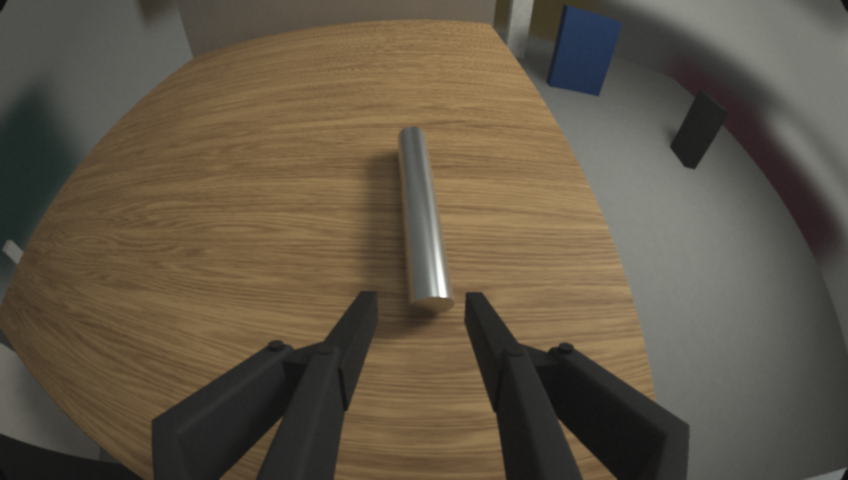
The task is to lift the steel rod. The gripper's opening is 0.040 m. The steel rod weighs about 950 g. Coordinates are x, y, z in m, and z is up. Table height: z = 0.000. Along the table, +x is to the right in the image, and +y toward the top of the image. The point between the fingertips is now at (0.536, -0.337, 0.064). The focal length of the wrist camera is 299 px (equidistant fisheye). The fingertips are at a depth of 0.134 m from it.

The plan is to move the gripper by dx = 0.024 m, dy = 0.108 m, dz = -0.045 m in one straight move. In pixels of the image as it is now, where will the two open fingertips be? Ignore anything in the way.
(426, 203) and (476, 204)

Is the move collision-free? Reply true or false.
false

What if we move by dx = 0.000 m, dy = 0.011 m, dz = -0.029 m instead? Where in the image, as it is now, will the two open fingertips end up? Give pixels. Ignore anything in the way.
(385, 310) and (457, 310)

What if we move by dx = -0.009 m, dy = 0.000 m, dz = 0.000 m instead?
(358, 306) and (444, 308)
